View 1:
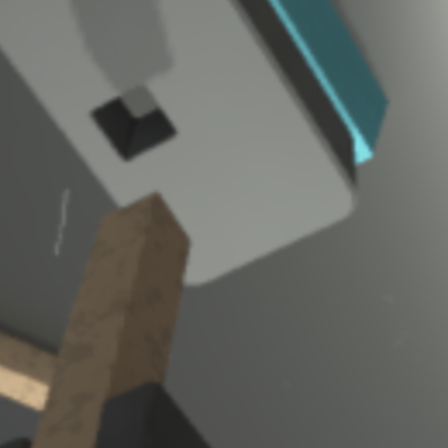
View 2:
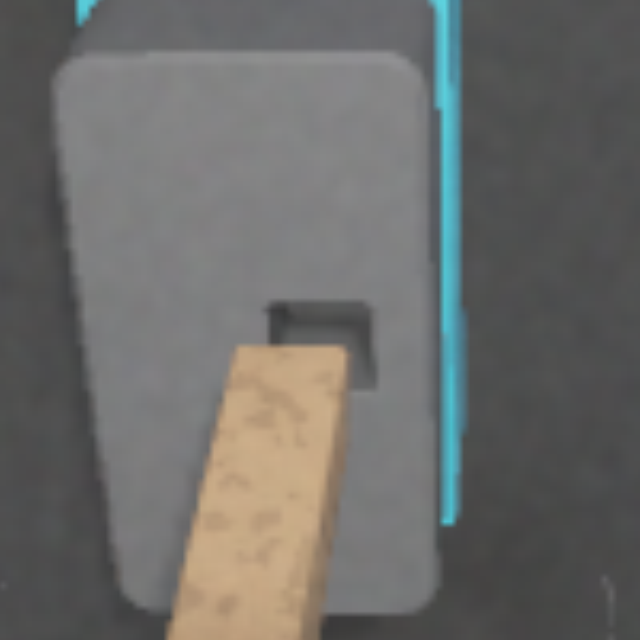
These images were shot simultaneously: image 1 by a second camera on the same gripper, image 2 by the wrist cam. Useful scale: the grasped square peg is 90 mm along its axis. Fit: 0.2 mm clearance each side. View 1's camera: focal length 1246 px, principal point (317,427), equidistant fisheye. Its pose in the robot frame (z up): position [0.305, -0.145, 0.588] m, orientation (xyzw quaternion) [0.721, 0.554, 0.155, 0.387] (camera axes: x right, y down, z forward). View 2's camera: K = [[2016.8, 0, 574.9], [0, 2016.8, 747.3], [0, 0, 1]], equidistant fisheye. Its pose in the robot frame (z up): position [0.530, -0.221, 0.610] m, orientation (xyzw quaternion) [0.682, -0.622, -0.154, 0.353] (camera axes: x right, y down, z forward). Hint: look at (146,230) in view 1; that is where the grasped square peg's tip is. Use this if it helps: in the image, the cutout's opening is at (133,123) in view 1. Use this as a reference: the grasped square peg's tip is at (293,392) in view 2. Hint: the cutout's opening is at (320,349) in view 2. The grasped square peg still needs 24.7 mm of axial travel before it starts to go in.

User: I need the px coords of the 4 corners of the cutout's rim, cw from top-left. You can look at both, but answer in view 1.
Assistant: (88,113), (143,83), (178,134), (124,162)
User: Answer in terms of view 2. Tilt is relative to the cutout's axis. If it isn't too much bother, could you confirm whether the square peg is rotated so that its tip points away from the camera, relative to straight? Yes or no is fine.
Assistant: No
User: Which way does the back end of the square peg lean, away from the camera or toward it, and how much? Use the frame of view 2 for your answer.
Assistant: Away from the camera, 2 degrees.
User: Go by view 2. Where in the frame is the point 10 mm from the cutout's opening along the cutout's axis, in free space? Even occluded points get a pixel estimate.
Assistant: (312,394)
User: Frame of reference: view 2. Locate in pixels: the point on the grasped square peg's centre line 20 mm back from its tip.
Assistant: (270,507)
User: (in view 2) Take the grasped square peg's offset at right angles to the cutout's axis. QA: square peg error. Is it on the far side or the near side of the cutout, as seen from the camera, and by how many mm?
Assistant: Near side, 10 mm
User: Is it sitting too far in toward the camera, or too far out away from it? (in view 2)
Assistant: Too far in toward the camera
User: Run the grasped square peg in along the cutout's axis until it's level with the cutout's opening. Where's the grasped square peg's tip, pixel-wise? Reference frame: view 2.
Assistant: (316,278)
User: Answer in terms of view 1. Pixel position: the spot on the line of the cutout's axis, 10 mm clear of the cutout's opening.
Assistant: (126,148)
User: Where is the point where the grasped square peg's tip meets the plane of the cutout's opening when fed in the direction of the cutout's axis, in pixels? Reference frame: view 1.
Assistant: (161,162)
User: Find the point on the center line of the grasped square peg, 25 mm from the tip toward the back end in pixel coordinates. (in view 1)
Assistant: (126,309)
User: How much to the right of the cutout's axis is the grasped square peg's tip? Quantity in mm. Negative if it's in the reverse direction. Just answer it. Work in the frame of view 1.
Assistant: 7
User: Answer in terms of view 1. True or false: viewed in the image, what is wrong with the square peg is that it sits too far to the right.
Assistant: True
